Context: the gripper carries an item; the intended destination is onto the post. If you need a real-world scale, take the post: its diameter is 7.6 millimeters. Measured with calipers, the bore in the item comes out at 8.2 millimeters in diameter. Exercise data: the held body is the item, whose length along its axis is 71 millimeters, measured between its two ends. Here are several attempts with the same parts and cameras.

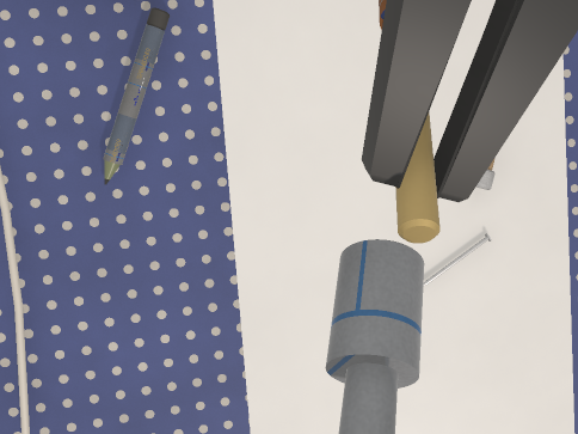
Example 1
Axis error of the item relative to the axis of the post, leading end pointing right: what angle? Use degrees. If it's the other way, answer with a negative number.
6
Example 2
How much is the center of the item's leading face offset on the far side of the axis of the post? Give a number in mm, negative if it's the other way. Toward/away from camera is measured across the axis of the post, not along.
7
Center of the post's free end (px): (419, 234)
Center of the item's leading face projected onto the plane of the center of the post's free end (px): (382, 256)
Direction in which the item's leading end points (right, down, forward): [0.09, -0.81, 0.58]

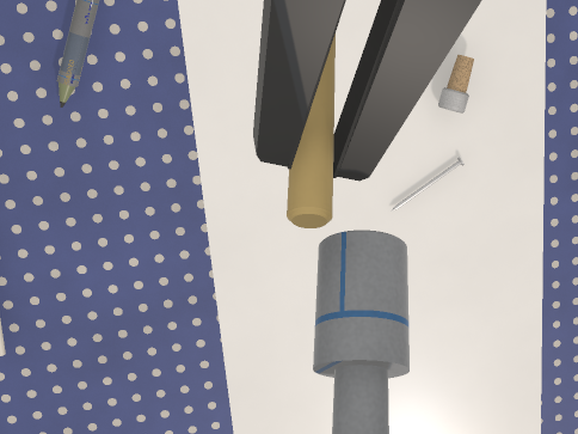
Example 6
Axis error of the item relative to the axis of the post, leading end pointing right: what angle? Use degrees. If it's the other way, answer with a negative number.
1
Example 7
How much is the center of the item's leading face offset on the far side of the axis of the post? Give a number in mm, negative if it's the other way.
9
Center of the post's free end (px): (309, 221)
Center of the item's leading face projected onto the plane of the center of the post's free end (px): (362, 242)
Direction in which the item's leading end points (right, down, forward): [0.01, -0.90, 0.44]

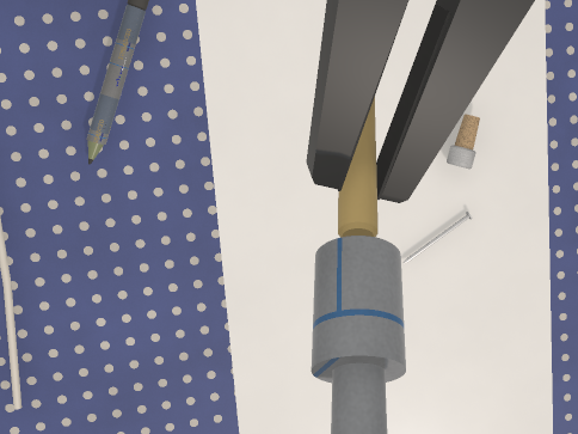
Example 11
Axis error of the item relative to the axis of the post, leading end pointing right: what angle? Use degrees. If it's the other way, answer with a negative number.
0
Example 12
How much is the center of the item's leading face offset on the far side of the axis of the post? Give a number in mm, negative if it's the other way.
0
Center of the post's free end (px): (358, 236)
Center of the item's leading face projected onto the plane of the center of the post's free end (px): (358, 236)
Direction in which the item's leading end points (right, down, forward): [-0.01, -0.84, 0.54]

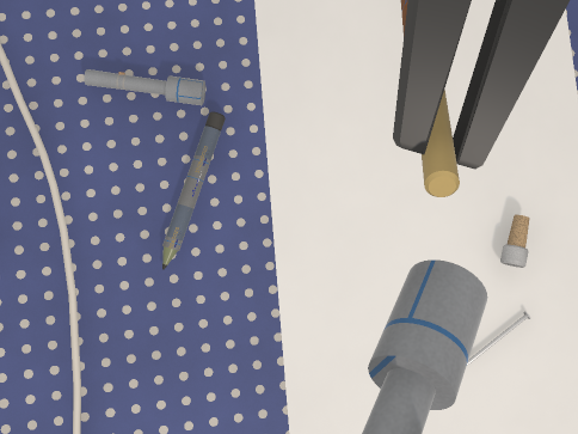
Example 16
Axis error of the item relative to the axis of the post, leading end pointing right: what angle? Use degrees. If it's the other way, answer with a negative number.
22
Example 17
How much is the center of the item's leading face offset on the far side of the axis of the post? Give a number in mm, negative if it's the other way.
4
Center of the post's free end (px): (442, 186)
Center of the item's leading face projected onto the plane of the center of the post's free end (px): (437, 202)
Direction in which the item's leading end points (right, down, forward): [0.37, -0.67, 0.64]

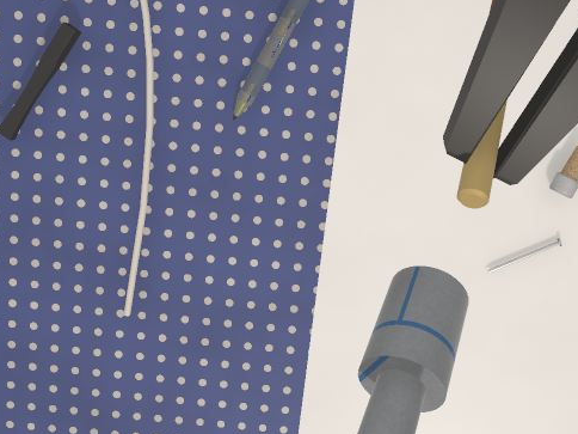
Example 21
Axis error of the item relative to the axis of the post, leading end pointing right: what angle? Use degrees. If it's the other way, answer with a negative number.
3
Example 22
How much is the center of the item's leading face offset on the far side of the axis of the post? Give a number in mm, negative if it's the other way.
-10
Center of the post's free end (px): (472, 201)
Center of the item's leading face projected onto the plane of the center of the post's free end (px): (456, 172)
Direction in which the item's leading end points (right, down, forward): [0.29, -0.63, 0.72]

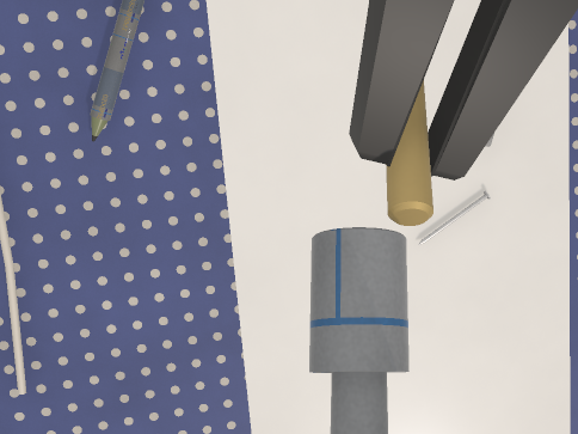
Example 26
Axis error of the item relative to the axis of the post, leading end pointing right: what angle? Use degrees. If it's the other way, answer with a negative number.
1
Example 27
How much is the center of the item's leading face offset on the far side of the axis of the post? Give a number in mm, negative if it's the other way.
3
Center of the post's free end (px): (410, 217)
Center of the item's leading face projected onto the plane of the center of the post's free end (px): (358, 226)
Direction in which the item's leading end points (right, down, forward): [-0.01, -0.96, 0.27]

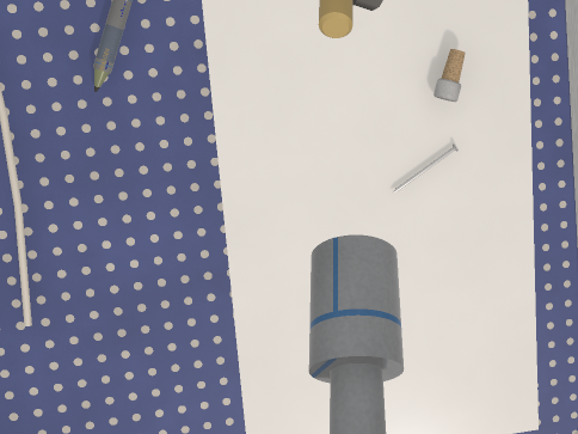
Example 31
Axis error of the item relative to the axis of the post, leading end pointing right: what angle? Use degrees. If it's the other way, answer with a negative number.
-1
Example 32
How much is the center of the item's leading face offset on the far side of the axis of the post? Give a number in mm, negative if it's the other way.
5
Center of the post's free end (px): (335, 28)
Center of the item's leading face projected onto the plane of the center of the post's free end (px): (353, 44)
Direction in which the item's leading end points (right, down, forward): [-0.03, -0.85, 0.53]

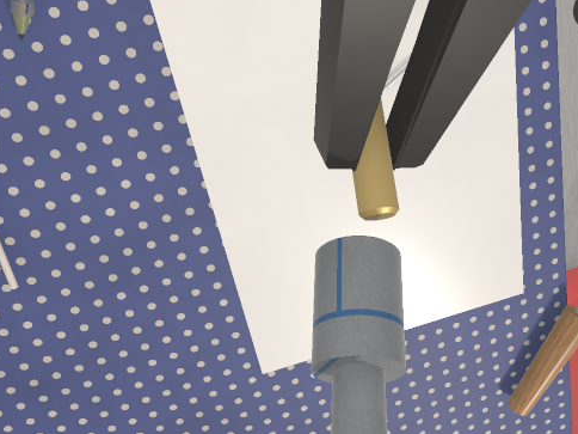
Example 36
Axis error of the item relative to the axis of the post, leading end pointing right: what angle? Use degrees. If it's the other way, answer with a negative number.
7
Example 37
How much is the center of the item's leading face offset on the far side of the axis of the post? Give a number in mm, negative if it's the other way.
1
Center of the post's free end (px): (379, 216)
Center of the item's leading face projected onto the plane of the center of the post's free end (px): (353, 222)
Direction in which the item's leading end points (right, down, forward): [-0.01, -0.84, 0.54]
